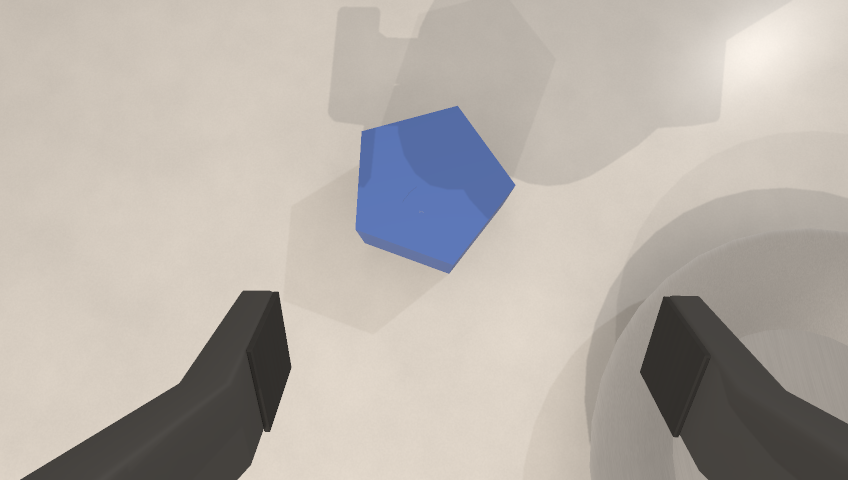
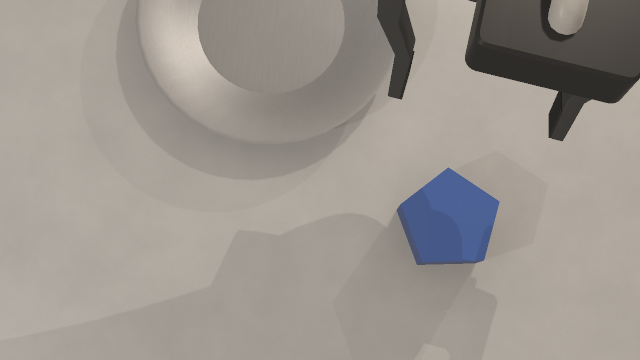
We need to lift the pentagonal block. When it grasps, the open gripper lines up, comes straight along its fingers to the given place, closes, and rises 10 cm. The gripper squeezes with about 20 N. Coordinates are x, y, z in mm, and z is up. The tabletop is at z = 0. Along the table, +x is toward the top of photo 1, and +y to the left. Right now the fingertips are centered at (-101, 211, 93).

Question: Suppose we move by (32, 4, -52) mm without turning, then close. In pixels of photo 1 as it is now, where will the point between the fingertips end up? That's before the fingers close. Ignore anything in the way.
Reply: (440, 235)

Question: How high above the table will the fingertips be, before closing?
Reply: 41 mm

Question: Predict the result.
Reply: The fingers miss it, and close on air.

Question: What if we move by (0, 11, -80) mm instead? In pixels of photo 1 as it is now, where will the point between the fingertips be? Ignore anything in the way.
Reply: (420, 330)

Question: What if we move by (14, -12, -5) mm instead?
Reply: (514, 274)

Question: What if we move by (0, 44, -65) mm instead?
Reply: (329, 331)

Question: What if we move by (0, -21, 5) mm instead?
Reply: (568, 331)
